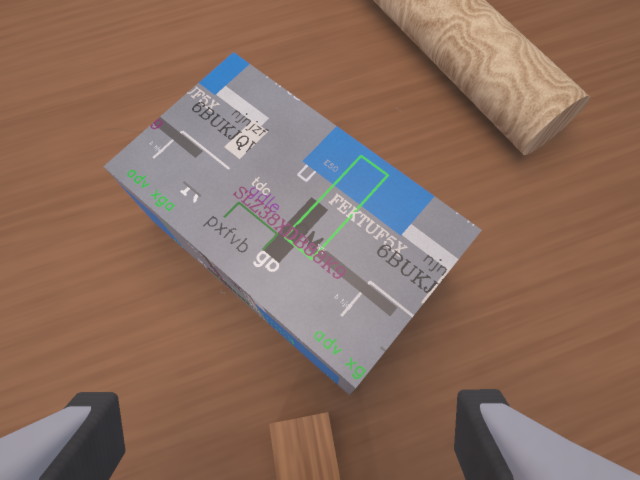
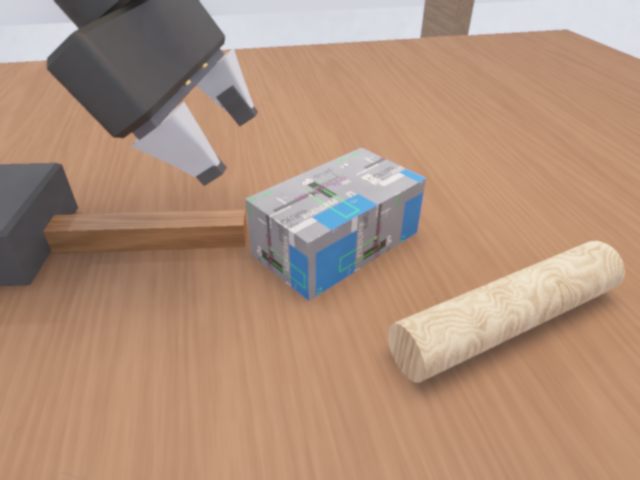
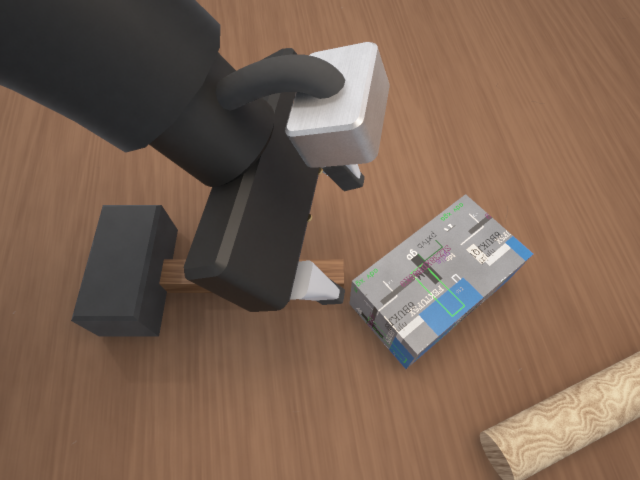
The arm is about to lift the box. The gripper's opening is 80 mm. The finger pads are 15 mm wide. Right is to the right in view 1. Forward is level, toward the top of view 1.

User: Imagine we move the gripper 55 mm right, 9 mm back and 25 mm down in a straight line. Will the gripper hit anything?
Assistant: No.
